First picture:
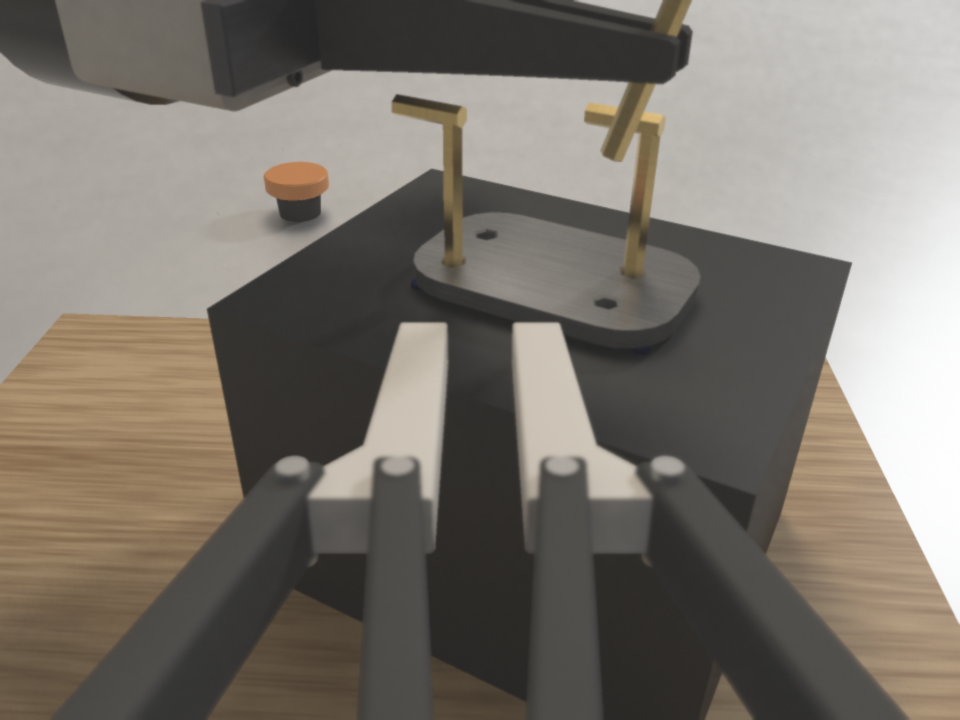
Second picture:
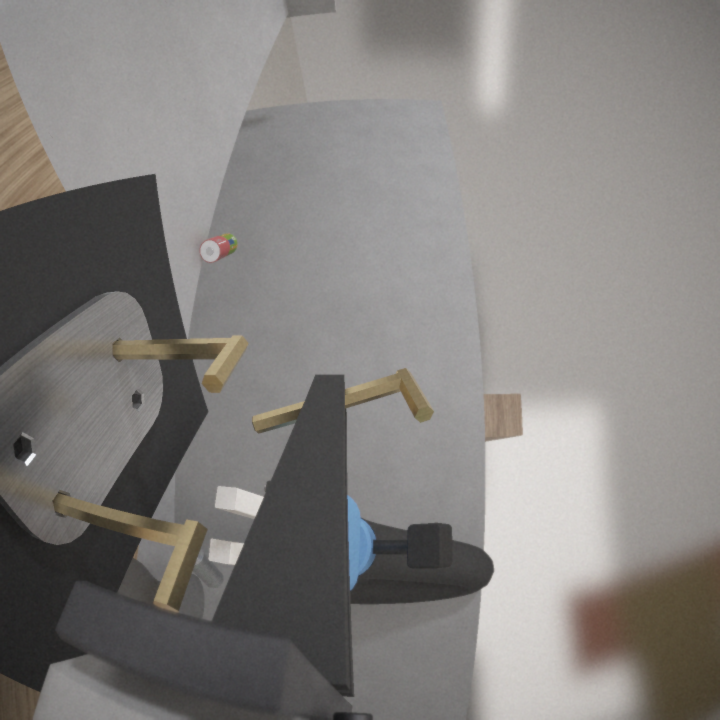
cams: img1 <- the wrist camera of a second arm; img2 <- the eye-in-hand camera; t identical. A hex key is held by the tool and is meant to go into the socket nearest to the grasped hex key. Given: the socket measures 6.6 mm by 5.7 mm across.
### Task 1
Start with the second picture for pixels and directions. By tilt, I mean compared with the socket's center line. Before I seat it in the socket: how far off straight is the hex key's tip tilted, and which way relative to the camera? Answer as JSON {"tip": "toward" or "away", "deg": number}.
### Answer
{"tip": "toward", "deg": 4}
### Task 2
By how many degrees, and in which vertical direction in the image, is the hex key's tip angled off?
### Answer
18° down
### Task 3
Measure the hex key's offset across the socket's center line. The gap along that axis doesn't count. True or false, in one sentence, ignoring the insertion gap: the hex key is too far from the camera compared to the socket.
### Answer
True, it is too far from the camera.
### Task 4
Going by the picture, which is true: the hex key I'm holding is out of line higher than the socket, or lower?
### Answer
lower
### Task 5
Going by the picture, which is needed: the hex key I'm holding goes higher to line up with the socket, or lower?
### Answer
higher
